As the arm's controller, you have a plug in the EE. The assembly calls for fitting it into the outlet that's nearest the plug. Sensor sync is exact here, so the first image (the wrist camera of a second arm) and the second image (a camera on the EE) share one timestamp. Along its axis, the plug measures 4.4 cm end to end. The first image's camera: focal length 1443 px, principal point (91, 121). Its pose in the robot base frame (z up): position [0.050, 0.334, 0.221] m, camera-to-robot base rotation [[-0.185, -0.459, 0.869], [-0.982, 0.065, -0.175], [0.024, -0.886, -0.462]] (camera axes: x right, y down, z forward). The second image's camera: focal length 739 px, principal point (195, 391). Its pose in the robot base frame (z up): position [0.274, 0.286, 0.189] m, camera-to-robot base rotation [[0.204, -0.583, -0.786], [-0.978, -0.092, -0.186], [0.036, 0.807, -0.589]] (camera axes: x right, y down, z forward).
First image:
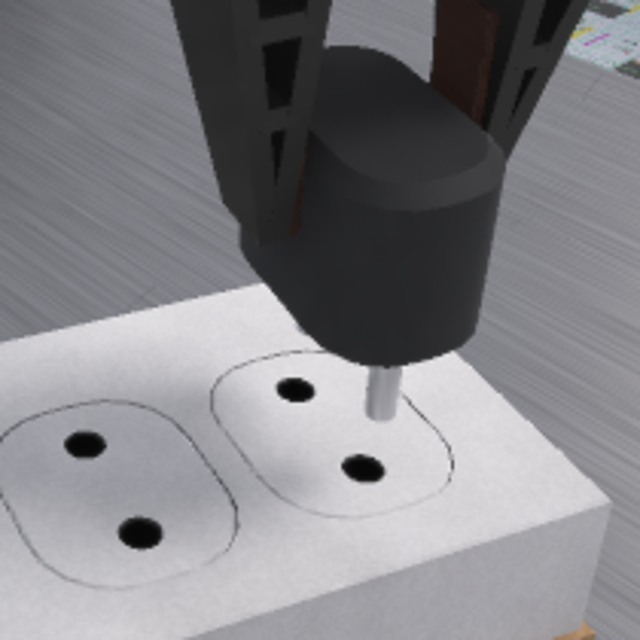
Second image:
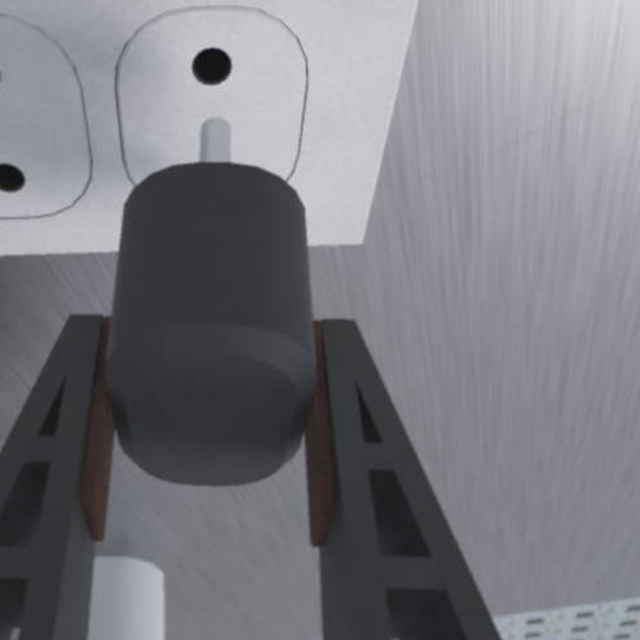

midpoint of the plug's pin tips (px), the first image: (343, 369)
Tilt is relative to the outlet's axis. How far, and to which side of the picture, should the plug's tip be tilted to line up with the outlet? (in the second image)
4° to the left
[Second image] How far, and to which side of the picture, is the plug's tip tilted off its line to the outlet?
4° to the right
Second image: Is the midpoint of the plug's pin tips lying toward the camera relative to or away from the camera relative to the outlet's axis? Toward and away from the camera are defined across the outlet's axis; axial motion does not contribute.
away
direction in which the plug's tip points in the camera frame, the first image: [0.01, 0.84, 0.54]
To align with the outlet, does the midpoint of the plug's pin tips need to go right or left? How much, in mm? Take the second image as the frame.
0 mm
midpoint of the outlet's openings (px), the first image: (328, 427)
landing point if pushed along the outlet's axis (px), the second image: (211, 132)
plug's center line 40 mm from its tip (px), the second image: (209, 404)
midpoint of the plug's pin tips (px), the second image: (214, 179)
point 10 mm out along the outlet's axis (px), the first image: (335, 372)
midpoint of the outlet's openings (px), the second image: (211, 122)
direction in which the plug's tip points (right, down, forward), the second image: [0.03, -0.85, 0.53]
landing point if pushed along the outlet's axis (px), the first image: (334, 435)
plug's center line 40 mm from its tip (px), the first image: (370, 133)
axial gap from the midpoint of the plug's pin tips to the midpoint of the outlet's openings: 12 mm
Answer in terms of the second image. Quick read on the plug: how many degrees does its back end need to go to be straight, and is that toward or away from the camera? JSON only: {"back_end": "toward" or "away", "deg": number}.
{"back_end": "toward", "deg": 4}
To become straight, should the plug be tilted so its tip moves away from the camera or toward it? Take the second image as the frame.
It should be tilted so its tip moves away from the camera.
